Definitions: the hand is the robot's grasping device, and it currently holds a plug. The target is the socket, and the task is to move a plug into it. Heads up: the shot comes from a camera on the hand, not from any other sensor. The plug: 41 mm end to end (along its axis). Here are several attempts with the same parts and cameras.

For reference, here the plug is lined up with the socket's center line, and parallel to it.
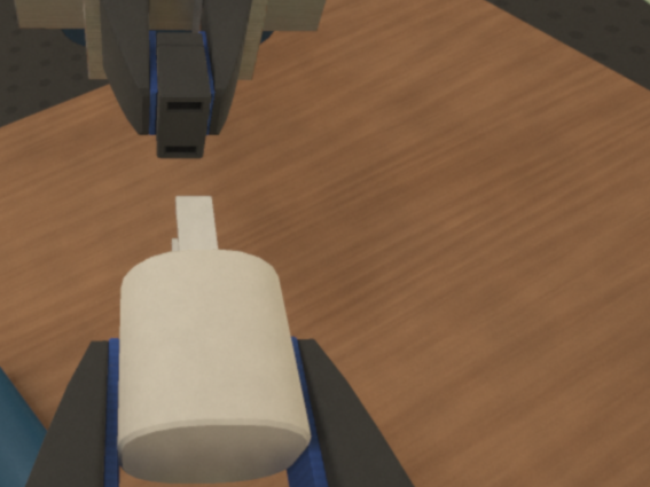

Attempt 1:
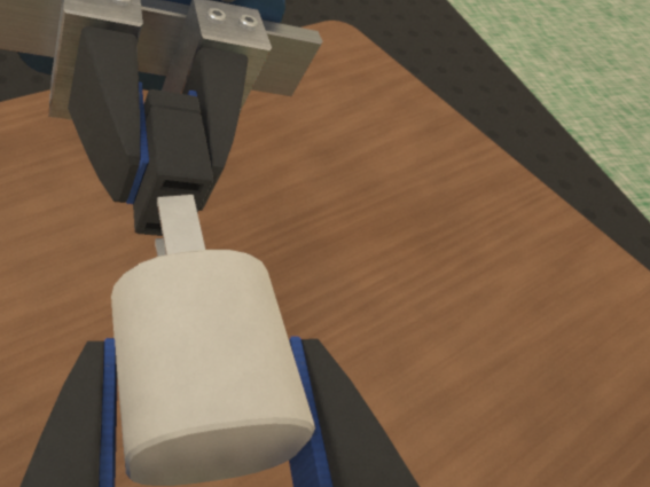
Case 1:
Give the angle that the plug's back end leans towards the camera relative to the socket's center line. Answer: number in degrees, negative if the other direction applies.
-1
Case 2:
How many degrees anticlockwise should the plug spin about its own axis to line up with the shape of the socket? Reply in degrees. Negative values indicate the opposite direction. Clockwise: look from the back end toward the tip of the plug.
-13
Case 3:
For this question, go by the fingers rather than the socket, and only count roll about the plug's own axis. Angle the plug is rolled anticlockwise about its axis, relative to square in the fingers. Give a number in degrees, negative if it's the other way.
0

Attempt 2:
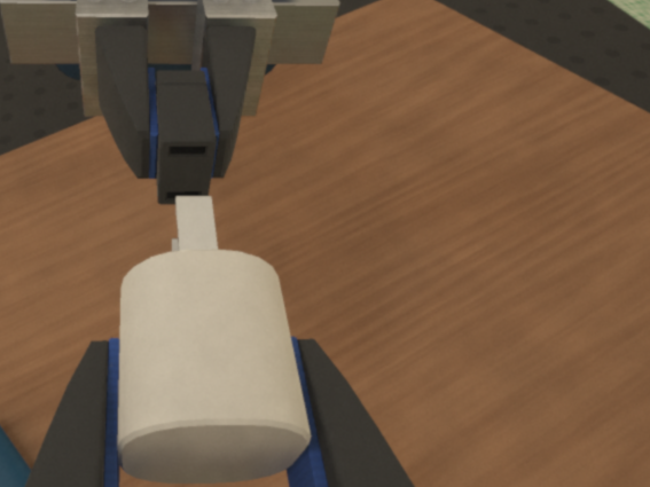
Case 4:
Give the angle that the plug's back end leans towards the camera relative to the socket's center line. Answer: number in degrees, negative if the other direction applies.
-2
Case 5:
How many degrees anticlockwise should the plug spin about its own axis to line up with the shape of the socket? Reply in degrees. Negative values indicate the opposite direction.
0
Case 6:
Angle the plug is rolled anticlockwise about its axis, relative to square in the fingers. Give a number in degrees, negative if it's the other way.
0

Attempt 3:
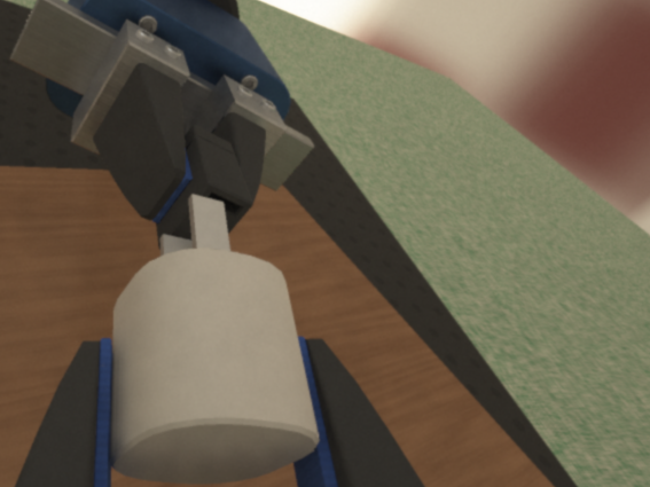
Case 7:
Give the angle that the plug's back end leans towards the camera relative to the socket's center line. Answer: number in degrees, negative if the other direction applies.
-13
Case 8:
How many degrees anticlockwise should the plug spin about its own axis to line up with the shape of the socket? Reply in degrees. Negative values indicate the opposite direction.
-9
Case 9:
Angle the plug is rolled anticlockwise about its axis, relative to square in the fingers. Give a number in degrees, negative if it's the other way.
-21

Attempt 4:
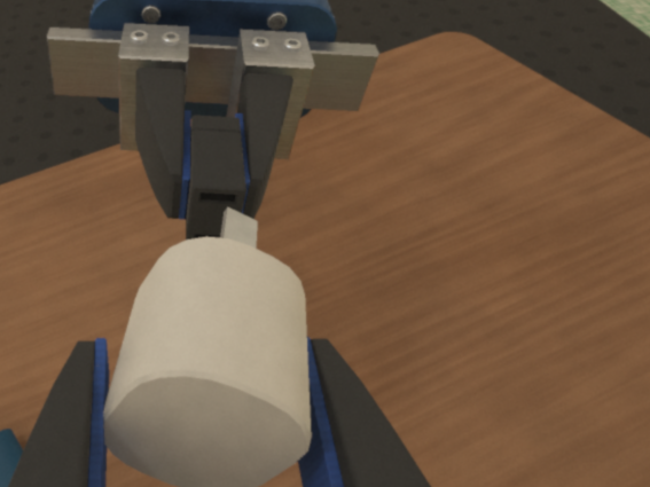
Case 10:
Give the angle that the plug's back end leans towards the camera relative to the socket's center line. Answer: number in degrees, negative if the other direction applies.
8
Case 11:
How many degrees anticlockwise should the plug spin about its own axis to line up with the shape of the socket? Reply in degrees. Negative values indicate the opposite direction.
21
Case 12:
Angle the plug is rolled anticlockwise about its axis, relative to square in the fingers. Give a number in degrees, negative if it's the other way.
-22

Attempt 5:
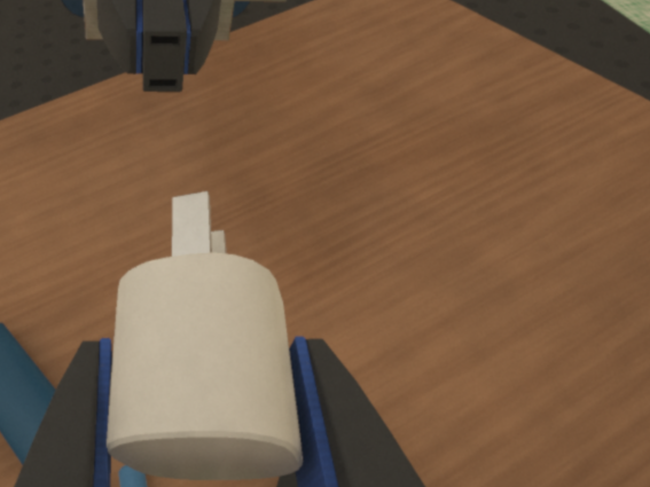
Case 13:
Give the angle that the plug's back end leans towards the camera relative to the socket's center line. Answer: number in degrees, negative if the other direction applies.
-6
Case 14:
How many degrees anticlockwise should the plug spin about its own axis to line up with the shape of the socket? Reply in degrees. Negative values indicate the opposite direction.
-20
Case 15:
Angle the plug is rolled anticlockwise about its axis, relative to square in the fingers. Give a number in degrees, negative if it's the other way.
20

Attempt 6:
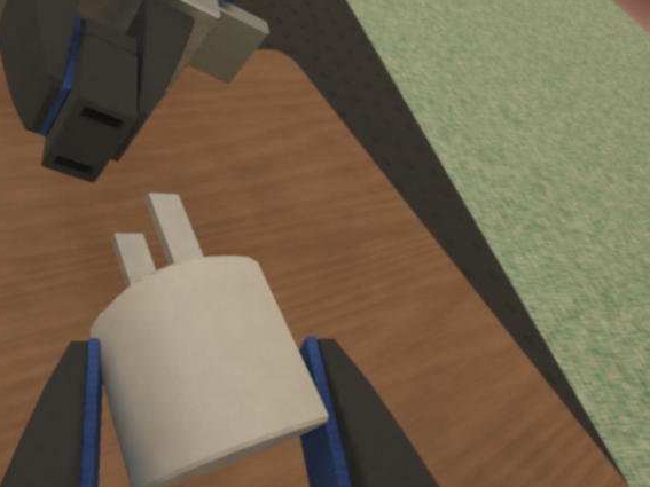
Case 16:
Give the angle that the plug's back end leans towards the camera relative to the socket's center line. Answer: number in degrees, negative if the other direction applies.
-8
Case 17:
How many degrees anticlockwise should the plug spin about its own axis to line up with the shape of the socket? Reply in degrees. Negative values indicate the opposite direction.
2
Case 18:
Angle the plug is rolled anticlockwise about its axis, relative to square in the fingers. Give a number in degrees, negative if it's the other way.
-30
